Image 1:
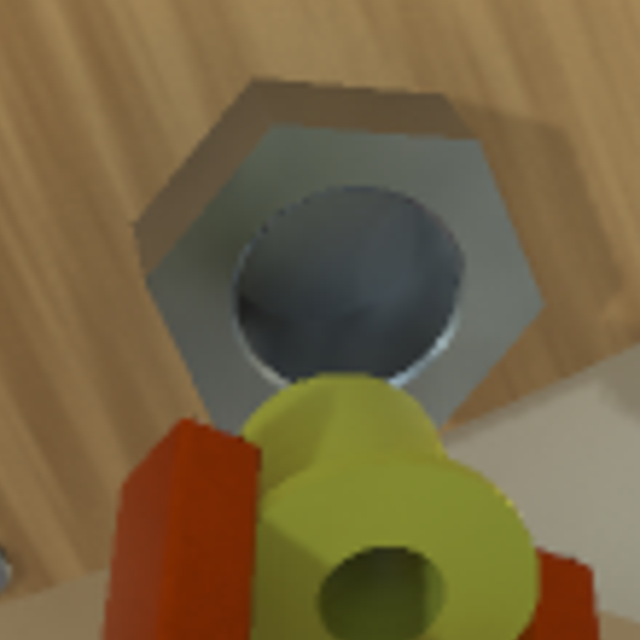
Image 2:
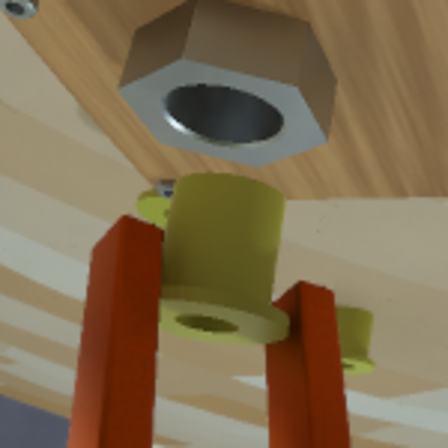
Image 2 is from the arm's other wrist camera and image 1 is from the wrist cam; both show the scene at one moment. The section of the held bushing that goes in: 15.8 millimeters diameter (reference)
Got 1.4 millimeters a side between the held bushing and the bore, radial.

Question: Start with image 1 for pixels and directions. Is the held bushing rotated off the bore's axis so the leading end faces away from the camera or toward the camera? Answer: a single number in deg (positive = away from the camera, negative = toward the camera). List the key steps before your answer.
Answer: If it were straight, the held bushing would be seen about 32° from end-on
It's seen about 30° from end-on
Its rear end leans 32 - 30 = 2° toward the camera, so its leading end points away from the camera
=> 2

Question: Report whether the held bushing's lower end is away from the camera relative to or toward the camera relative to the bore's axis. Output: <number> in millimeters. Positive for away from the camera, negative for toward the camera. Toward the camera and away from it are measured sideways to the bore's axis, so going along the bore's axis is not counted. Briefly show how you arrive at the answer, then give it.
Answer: Image 1: leading end at (336, 464), bore at (349, 296)
Image 2: leading end at (229, 195), bore at (222, 117)
Let g be the gap along the axis, d the offset away from image 1's camera, and s the offset to the right in image 1
s ≈ -6.1 mm
In image 1 it looks 11.5 mm out along the axis: 0.46 g + 0.88 d + 0.04 s = 11.5
In image 2 it looks 10.7 mm out along the axis: 0.88 g - 0.42 d + 0.2 s = 10.7
Solving: g = 15.9 mm, d = 5.0 mm
=> 5.0

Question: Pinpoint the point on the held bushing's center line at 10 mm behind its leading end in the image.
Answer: (358, 530)

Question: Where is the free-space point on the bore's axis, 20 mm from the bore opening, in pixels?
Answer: (402, 410)

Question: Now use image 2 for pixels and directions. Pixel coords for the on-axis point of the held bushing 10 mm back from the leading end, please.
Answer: (218, 260)

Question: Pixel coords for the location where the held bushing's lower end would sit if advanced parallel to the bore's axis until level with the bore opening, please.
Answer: (250, 101)

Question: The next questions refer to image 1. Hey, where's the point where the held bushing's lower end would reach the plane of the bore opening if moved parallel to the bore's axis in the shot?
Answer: (301, 371)

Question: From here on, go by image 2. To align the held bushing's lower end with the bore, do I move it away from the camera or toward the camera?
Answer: Away
